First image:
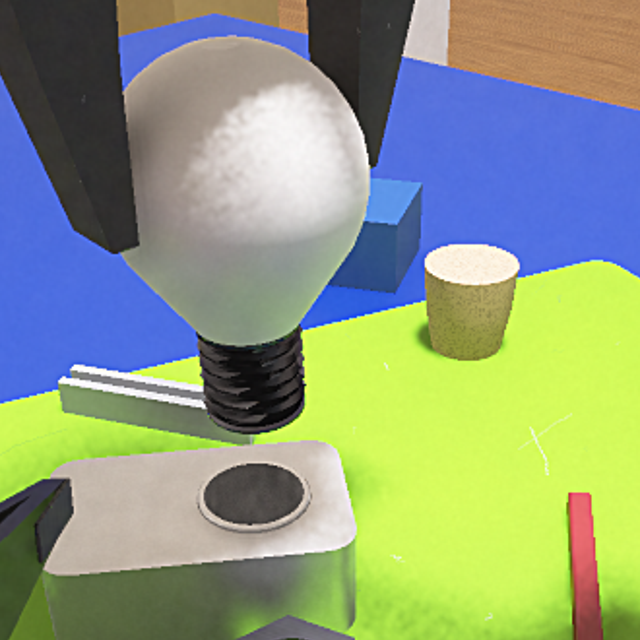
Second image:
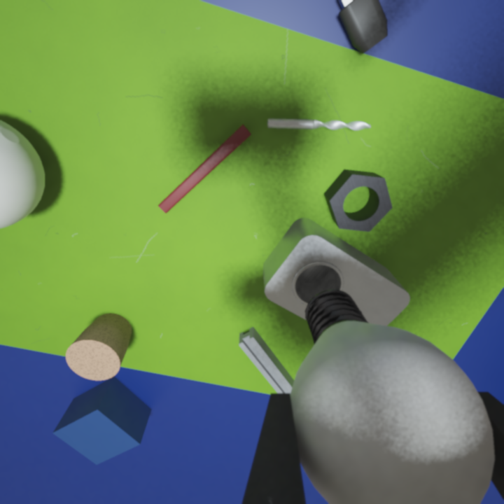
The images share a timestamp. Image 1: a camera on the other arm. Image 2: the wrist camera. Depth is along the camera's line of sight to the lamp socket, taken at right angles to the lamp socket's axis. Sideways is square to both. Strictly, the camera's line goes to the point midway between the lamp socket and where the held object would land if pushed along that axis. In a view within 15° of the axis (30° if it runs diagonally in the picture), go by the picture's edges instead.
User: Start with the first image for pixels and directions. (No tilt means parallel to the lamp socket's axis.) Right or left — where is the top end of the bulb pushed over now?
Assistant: It is pushed over to the left.
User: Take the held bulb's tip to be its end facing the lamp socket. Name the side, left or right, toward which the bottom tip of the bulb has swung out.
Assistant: right
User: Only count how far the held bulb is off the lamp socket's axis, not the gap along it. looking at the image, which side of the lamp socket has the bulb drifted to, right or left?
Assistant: right
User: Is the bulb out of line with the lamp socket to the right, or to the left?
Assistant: right
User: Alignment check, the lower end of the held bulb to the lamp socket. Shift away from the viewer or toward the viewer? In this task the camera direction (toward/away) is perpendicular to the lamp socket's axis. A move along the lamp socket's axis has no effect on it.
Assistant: Away
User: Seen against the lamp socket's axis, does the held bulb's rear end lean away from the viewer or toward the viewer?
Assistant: Toward
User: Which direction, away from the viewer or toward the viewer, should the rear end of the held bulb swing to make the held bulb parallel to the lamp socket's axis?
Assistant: Away
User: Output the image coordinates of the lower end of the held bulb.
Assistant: (256, 406)
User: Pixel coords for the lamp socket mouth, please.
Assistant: (253, 492)
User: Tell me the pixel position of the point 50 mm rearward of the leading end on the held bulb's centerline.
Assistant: (238, 223)
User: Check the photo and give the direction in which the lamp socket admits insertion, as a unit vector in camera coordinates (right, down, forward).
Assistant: [0.02, 0.82, 0.57]
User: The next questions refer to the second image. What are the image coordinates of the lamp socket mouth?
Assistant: (318, 285)
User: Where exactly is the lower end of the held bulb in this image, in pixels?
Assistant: (329, 310)
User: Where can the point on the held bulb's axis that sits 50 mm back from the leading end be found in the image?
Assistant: (368, 392)
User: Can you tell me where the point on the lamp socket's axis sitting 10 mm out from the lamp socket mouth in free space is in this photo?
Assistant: (321, 294)
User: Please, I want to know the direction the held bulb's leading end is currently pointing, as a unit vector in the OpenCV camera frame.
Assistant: [-0.05, -0.41, 0.91]
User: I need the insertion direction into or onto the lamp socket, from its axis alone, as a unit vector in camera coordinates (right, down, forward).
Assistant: [-0.01, -0.42, 0.91]
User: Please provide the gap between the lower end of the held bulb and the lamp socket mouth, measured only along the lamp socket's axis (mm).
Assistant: 29.3 mm
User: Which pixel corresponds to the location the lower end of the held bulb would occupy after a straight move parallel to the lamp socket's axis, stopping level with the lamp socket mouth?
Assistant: (318, 280)
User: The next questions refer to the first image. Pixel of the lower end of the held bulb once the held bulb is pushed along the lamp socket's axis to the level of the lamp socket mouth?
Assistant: (261, 498)
